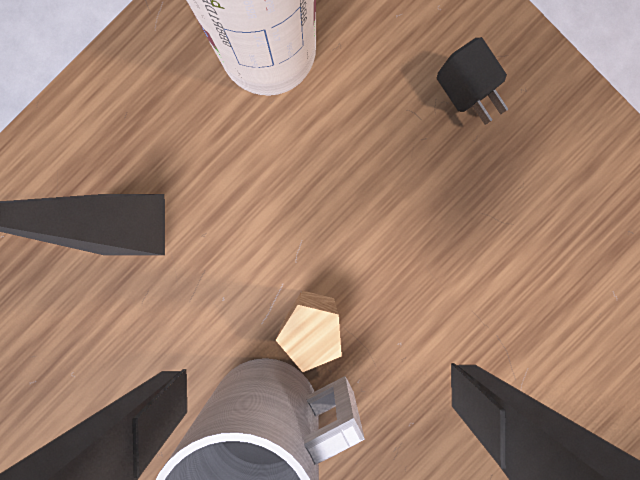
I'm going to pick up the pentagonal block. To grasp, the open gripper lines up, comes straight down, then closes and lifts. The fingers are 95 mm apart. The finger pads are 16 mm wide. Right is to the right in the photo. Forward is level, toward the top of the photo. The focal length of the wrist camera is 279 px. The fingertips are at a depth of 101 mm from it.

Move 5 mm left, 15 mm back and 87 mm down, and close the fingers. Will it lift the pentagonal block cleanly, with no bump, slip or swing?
Yes
